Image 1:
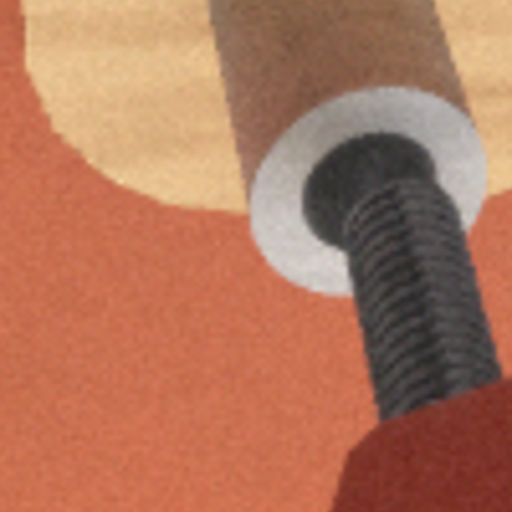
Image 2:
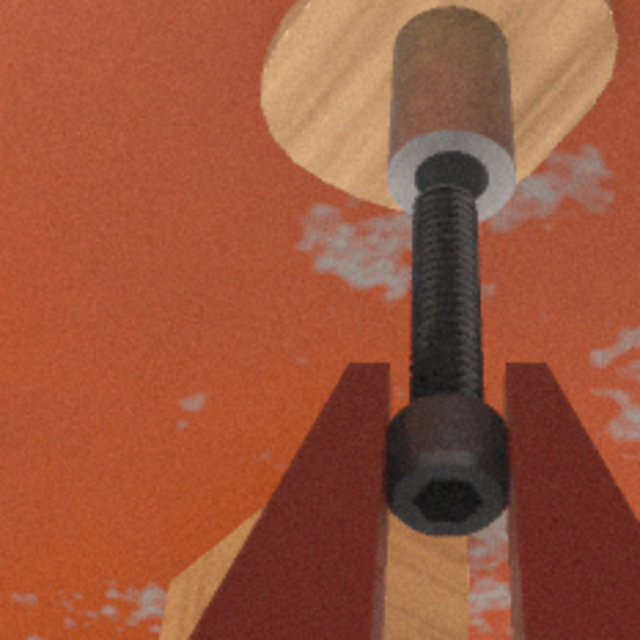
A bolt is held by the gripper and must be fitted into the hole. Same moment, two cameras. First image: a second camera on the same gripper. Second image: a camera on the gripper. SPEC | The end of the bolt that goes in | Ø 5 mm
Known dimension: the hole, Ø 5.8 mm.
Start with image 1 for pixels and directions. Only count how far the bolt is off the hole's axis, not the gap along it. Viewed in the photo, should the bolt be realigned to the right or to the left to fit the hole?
Left
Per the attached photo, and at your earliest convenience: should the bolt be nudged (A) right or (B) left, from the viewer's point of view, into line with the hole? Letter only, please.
B
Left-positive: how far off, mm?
-1 mm
